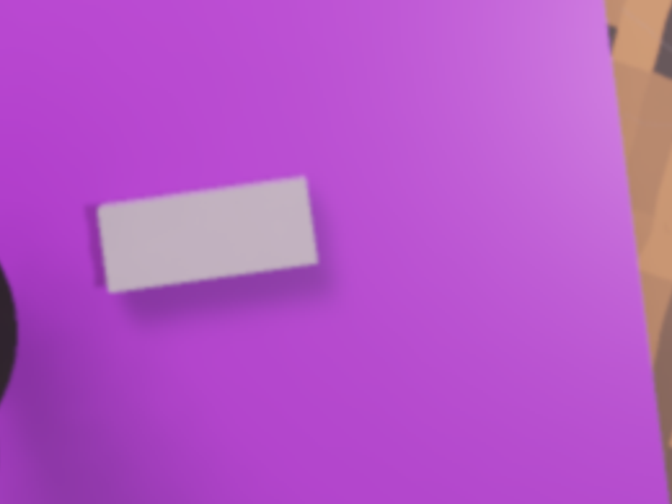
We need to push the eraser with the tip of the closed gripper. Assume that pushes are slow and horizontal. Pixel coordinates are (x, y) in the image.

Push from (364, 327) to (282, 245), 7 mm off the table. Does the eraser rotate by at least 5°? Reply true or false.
true
